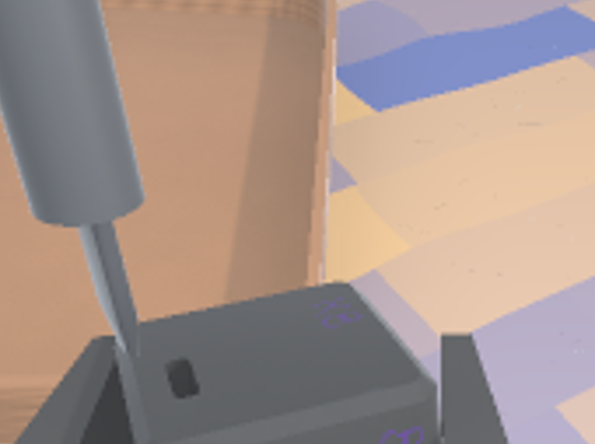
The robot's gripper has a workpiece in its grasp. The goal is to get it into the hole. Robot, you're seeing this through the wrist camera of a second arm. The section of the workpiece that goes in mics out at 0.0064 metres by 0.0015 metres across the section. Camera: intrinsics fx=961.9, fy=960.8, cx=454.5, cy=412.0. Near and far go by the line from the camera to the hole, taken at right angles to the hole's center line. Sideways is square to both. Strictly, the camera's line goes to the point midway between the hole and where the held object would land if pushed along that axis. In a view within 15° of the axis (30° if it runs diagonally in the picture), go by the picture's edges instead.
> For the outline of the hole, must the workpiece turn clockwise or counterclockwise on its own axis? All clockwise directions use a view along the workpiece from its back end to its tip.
Clockwise
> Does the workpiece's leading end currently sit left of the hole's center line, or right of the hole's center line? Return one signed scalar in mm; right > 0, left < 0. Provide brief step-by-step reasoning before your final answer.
Tip at (128, 350), hole at (181, 377)
Gap along the axis ≈ 2.3 mm
Pushed straight in, it lands at (135, 376)
Its miss has a component of 44.6 px left
Scale that way ≈ 13.11 px/mm
Offset = 44.6 / 13.11 = 3.4 mm
Answer: -3.4
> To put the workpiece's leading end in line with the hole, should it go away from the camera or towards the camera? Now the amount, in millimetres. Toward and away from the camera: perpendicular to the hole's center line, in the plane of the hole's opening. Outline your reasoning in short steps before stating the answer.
Tip at (128, 350), hole at (181, 377)
Gap along the axis ≈ 2.3 mm
Pushed straight in, it lands at (135, 376)
Its miss has a component of 11.6 px away from the camera
Scale that way ≈ 5.59 px/mm
Offset = 11.6 / 5.59 = 2.1 mm
Answer: Towards, 2.1 mm
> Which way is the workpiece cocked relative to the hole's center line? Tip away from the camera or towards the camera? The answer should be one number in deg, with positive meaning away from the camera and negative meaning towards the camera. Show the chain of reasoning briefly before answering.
If it were straight, the workpiece would be seen about 66° from end-on
It's seen about 61° from end-on
Its back end leans 66 - 61 = 5° towards the camera, so its tip points away from the camera
Answer: 5
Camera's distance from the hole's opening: 7.9 cm
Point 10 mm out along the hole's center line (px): (153, 259)
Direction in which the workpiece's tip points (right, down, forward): [0.04, 0.82, 0.57]
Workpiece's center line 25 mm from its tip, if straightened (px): (38, 9)
